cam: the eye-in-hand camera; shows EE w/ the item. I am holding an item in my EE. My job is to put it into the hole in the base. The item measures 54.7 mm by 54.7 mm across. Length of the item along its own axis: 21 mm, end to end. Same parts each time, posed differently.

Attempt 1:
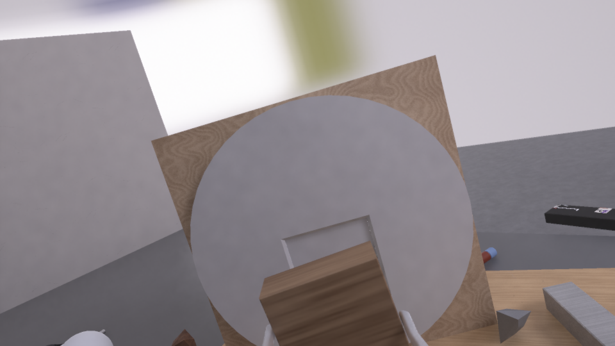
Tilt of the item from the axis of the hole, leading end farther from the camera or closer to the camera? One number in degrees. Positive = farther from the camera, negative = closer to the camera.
0
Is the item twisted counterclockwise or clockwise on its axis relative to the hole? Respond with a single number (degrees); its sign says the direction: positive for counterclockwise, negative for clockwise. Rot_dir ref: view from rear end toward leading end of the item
5
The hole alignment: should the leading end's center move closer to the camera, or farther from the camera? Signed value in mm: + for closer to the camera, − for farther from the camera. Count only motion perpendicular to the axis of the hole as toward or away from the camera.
-8.8
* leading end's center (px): [336, 307]

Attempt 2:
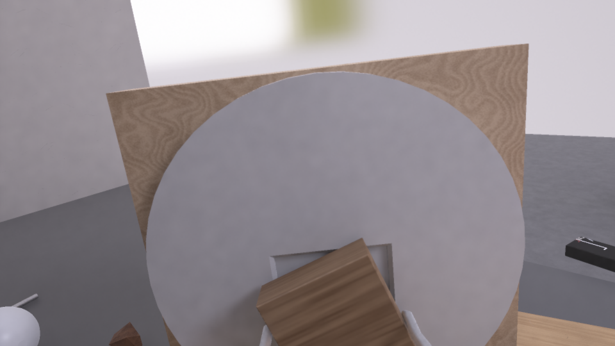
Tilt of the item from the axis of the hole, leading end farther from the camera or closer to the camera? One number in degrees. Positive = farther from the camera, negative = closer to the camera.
6
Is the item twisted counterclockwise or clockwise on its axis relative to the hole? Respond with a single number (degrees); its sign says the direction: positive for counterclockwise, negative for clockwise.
21
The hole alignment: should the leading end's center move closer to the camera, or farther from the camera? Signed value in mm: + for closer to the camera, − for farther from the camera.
-0.3
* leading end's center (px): [336, 307]

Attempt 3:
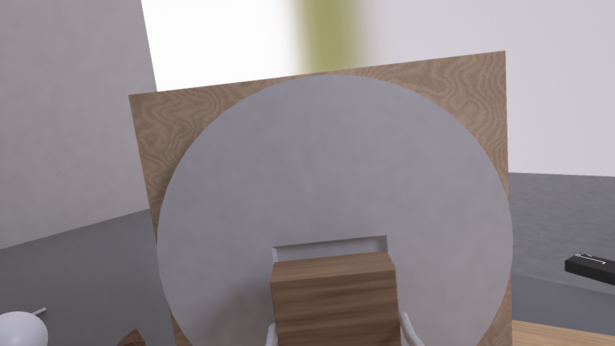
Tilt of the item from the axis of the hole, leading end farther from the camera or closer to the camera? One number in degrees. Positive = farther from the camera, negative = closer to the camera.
0
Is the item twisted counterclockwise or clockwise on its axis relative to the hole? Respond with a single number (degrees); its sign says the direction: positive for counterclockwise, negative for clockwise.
0
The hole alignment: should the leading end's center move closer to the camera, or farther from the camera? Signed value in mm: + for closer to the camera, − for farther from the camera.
0.0
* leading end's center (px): [335, 307]

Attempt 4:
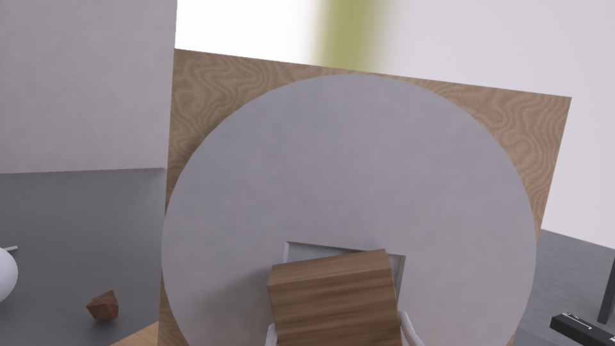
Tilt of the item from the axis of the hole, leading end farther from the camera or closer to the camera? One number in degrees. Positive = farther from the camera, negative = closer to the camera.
0
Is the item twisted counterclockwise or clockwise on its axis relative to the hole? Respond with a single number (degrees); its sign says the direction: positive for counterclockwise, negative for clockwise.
16
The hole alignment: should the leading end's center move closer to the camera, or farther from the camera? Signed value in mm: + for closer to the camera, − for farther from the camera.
-0.2
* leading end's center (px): [336, 307]

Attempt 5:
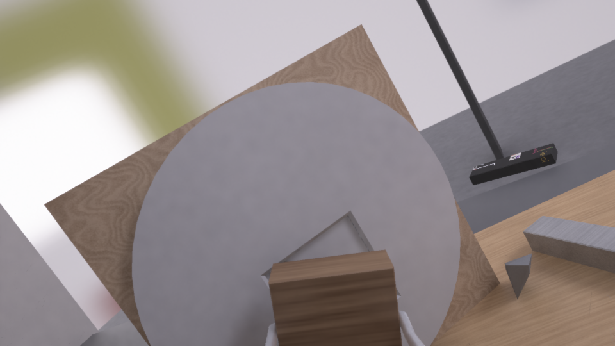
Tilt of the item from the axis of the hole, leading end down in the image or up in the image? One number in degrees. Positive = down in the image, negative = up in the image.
-10
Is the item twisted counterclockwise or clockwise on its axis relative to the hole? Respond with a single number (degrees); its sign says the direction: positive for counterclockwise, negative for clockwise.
-23
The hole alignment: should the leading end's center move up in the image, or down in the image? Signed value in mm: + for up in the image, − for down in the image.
4.8
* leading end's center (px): [335, 307]

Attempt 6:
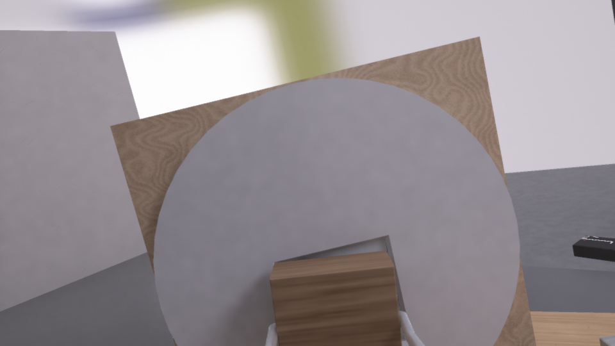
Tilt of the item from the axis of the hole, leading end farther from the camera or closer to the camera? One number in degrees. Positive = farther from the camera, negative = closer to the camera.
0
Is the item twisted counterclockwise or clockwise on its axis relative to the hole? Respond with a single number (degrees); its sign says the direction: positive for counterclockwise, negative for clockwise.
-7
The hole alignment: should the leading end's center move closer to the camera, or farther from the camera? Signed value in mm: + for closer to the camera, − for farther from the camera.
-1.0
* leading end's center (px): [336, 309]

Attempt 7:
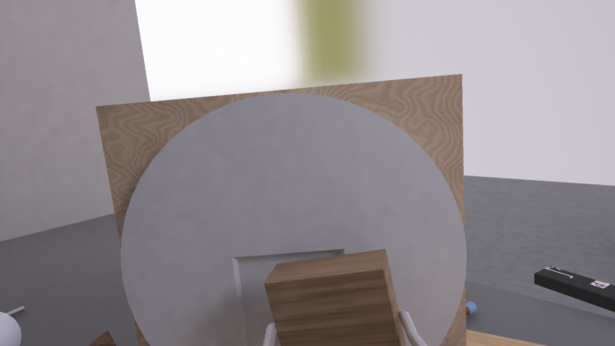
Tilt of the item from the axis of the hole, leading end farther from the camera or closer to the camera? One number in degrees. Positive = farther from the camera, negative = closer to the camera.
-1
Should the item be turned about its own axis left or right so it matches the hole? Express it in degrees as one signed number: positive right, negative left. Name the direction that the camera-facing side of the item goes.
9
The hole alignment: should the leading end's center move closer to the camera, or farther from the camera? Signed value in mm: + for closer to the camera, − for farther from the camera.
-8.4
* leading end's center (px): [341, 307]

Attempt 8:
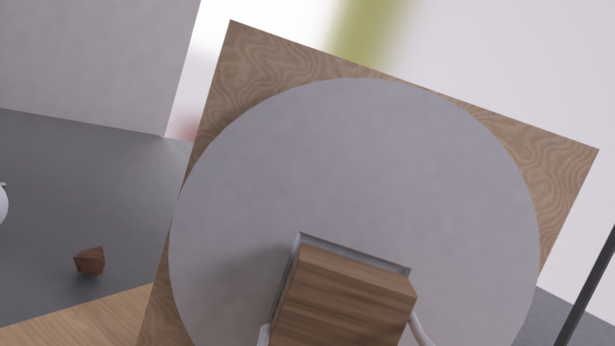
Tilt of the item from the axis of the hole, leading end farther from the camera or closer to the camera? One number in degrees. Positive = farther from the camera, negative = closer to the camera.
0
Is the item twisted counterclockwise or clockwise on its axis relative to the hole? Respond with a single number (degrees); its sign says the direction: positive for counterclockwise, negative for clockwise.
0
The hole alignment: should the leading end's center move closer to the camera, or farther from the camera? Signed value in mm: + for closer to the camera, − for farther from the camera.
-0.1
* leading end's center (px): [335, 307]
